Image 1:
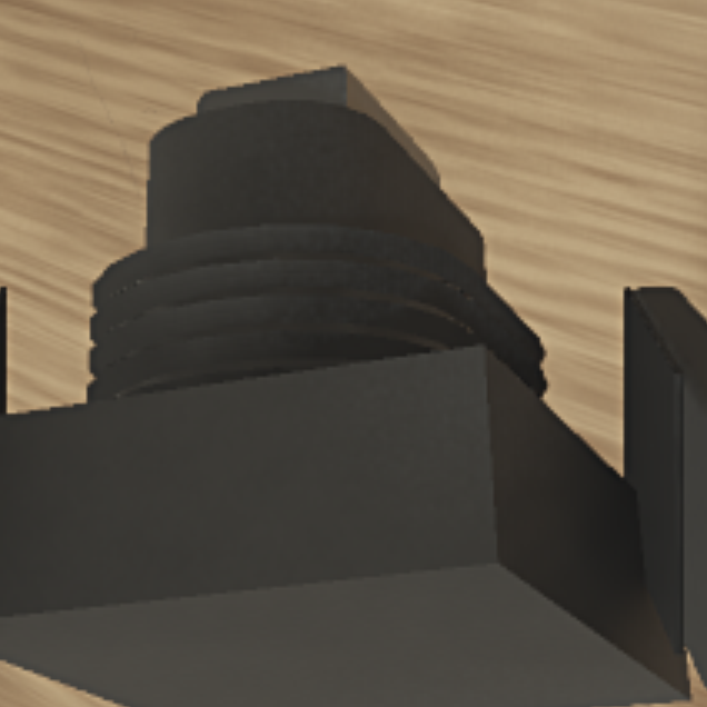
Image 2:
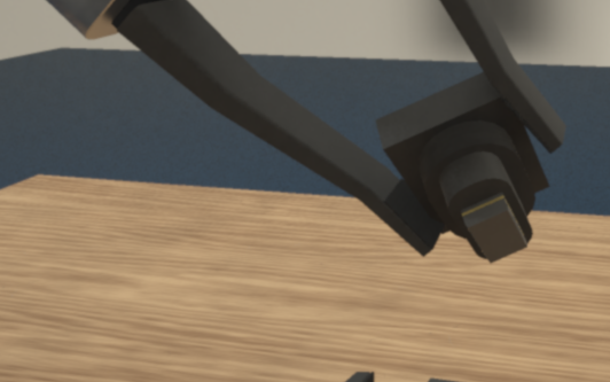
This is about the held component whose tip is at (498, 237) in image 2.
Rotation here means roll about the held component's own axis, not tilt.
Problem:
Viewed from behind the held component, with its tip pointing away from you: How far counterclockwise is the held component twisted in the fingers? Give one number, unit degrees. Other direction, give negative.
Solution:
23
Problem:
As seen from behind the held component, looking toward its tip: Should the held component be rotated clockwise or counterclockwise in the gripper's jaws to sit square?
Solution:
Clockwise
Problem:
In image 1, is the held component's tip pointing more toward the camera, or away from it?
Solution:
Away
